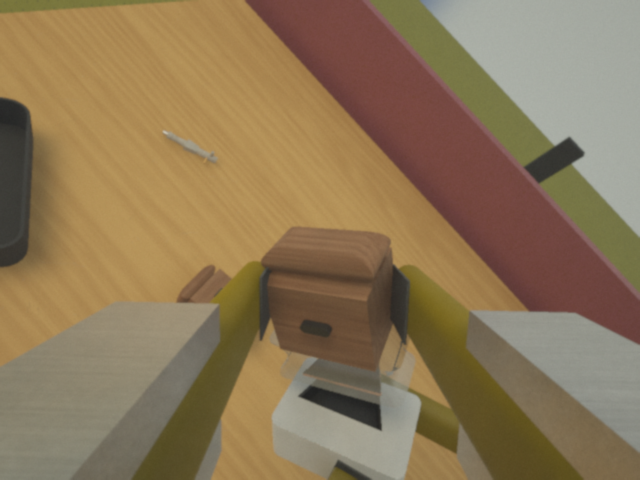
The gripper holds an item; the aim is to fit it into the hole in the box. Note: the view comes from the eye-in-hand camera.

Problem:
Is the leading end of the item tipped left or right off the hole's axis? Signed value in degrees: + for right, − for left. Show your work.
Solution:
Leading end at (348, 379)
50 mm back along its center line: (333, 296)
If it were straight, that would be at (357, 296)
The difference has a component of 24.0 px left
At about 2.51 px/mm, that's 24.0 / 2.51 = 9.6 mm
Its tail end leans asin(9.6 / 50) = 11° that way, so its leading end points right
=> 11

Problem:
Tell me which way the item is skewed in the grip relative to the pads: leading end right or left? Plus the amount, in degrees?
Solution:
11° right

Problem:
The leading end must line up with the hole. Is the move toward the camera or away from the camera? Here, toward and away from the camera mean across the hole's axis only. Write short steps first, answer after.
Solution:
Leading end at (348, 379), hole at (345, 395)
Gap along the axis ≈ 8.4 mm
Pushed straight in, it lands at (347, 391)
Its miss has a component of 4.8 px away from the camera
Scale that way ≈ 1.8 px/mm
Offset = 4.8 / 1.8 = 2.7 mm
=> toward

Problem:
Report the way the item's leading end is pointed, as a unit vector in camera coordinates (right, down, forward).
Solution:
[0.17, 0.85, 0.49]

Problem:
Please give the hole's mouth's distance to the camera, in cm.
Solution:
19.0 cm

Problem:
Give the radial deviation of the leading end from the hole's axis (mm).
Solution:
2.8
